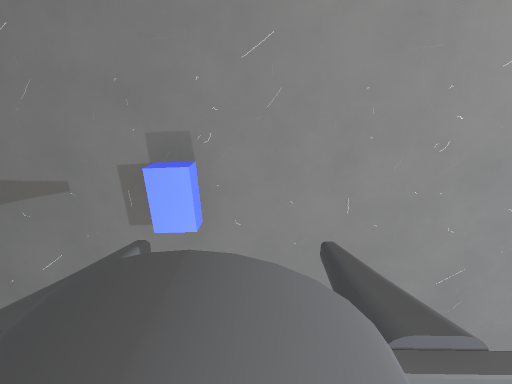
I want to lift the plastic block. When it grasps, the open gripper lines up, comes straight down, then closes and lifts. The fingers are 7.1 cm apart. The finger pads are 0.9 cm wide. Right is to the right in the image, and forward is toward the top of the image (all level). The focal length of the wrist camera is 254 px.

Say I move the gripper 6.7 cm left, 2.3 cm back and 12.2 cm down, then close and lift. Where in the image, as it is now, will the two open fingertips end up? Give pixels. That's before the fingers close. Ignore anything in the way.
(135, 199) and (213, 200)

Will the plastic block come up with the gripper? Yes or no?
Yes

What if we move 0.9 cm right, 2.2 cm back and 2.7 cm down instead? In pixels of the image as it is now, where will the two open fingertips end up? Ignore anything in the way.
(193, 256) and (323, 258)

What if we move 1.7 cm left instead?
(111, 248) and (280, 249)
